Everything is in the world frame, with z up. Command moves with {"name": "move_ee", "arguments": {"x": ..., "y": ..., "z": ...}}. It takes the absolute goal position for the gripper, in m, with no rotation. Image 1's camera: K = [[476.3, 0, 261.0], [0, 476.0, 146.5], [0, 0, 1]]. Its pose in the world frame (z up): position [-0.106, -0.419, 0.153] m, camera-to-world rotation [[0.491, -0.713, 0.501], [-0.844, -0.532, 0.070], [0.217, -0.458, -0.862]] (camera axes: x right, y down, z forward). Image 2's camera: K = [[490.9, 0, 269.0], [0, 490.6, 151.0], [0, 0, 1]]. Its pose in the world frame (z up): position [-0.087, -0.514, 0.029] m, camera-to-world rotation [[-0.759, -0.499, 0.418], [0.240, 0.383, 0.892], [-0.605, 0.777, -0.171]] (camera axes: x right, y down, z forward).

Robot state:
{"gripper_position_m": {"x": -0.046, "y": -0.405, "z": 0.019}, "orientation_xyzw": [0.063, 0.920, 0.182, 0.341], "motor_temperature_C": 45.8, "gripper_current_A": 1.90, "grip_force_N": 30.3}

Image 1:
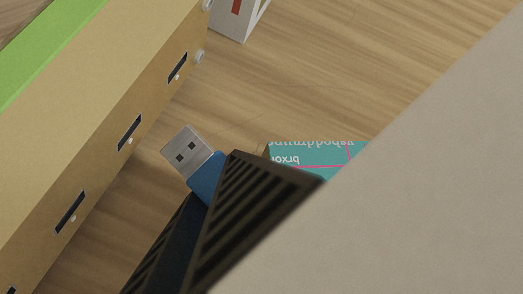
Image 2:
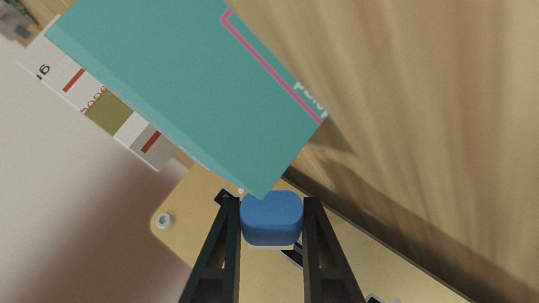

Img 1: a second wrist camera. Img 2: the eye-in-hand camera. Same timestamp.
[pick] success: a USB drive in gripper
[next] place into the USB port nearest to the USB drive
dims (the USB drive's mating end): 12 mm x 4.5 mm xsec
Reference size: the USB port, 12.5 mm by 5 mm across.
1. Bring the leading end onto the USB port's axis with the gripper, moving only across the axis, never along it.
{"name": "move_ee", "arguments": {"x": -0.050, "y": -0.405, "z": 0.017}}
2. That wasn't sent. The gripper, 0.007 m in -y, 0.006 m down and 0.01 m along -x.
{"name": "move_ee", "arguments": {"x": -0.056, "y": -0.412, "z": 0.013}}
